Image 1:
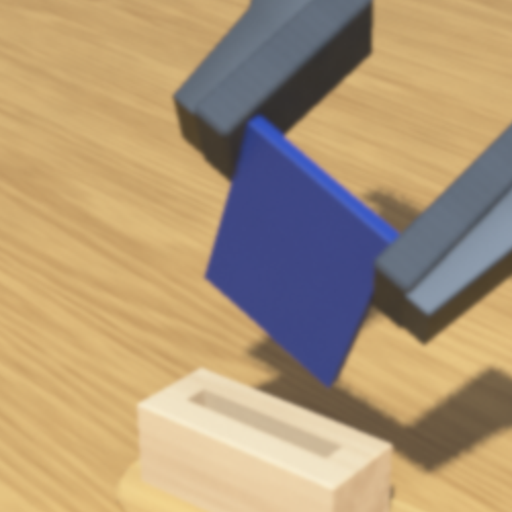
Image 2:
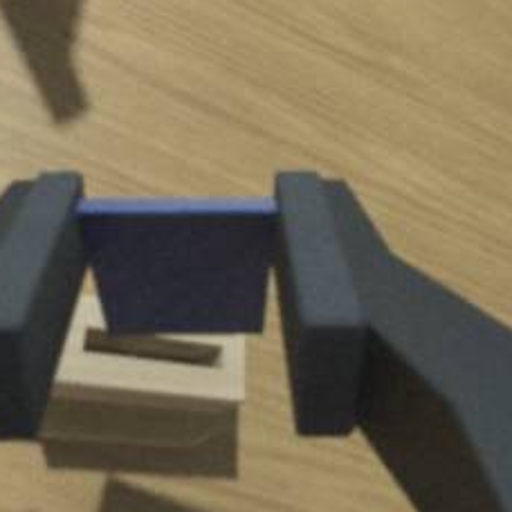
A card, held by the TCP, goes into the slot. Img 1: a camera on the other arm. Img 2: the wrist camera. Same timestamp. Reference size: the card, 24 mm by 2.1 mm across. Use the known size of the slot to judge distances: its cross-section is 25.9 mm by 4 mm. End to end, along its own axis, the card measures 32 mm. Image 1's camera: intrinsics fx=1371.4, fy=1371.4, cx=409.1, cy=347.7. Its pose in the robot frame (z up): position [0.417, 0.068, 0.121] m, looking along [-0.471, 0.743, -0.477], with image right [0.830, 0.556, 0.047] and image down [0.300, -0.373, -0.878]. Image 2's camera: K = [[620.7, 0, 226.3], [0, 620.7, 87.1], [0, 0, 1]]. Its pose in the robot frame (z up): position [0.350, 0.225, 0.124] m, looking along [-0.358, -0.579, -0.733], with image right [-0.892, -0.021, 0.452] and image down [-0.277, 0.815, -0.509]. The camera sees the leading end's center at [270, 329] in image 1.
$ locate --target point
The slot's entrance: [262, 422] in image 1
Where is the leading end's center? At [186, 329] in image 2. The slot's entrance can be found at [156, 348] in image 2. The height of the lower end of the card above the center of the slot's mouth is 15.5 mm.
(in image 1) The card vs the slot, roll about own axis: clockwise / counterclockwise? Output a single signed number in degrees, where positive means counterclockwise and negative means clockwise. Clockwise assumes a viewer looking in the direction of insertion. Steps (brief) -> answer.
Across its leading end, its midline runs from [208, 274] to [333, 385]
Matched to the slot, that would run from [207, 275] to [334, 384]
So it's rolled about 1° clockwise
=> -1

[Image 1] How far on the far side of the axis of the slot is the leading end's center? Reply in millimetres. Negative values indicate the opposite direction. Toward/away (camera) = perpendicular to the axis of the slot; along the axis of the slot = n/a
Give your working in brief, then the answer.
Image 1: leading end at [270, 329], slot at [262, 422]
Image 2: leading end at [186, 329], slot at [156, 348]
Let g be the gap along the axis, d the offset away from image 1's camera, and s the offset to the right in image 1
s ≈ 1.1 mm
In image 1 it looks 13.0 mm out along the axis: 0.85 g + 0.53 d = 13.0
In image 2 it looks -0.4 mm across the axis (down is positive): 0.99 d + 0.12 s = -0.4
Solving: g = 15.6 mm, d = -0.5 mm
=> -0.5

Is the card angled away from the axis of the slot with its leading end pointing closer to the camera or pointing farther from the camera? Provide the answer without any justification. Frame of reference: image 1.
Farther

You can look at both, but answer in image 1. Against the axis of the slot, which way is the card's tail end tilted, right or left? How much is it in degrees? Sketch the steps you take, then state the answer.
Leading end at [270, 329]
30 mm back along its center line: [321, 188]
If it were straight, that would be at [269, 123]
The difference has a component of 49.9 px right
At about 7.99 px/mm, that's 49.9 / 7.99 = 6.2 mm
Its tail end leans asin(6.2 / 30) = 12° that way, so its leading end points left
=> Right, 12°
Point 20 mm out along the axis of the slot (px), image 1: [261, 299]
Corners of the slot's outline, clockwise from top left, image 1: [185, 399], [203, 389], [343, 446], [325, 458]
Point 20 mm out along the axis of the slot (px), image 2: [205, 321]
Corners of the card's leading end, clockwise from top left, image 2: [109, 323], [262, 322], [263, 335], [107, 336]
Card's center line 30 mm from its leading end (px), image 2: [177, 214]
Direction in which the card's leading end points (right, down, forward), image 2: [-0.01, 0.73, 0.68]
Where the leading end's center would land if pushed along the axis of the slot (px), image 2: [149, 349]
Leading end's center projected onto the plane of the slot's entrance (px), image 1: [270, 424]

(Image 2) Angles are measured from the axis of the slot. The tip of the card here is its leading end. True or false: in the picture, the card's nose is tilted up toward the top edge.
False
